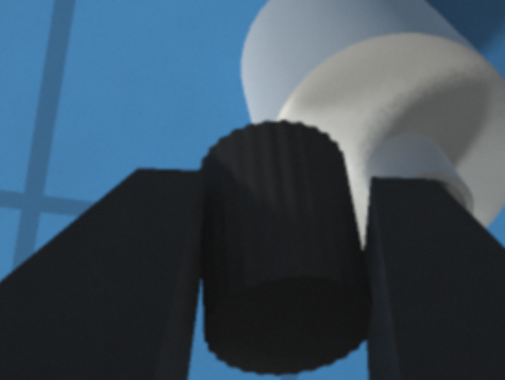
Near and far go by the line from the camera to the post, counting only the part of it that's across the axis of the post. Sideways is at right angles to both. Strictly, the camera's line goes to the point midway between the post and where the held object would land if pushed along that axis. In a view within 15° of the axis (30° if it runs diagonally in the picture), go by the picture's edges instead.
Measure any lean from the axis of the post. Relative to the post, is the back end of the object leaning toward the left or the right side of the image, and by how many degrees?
Toward the left side, 9 degrees
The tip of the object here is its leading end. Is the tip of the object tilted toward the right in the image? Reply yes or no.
yes
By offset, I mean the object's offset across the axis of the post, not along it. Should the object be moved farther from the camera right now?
Yes
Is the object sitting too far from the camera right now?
No
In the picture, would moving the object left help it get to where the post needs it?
No
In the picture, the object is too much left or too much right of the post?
Too much left
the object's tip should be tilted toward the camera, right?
no
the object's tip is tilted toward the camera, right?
yes
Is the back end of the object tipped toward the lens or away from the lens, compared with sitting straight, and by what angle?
Away from the lens, 19°
